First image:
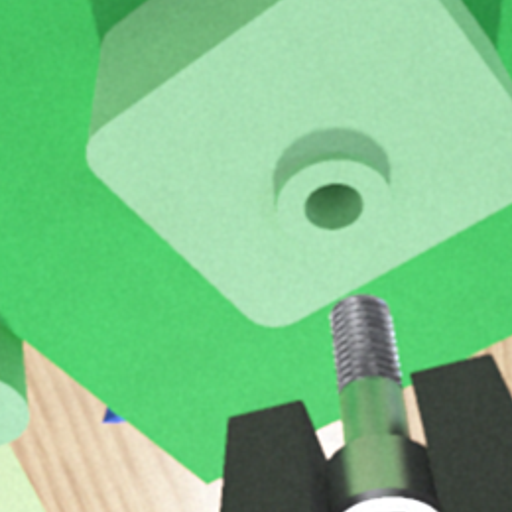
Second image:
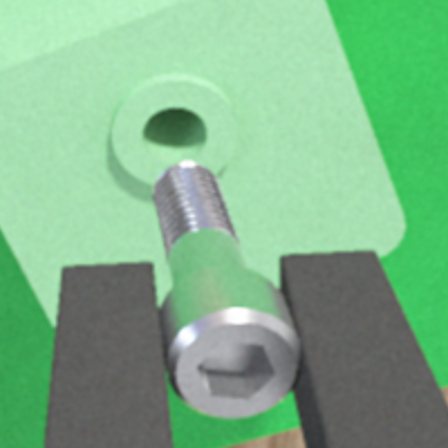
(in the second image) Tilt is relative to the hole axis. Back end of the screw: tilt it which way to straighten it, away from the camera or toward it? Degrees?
Away from the camera, 2°

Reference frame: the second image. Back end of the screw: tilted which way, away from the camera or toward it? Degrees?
Toward the camera, 2°

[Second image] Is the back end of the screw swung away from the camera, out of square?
No

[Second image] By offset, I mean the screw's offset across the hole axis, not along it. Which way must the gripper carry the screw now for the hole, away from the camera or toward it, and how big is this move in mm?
Away from the camera, 3.6 mm.

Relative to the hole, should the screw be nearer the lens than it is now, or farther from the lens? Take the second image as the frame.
Farther

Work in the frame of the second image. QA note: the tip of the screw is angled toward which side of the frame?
Left

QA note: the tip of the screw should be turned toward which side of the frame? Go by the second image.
Right
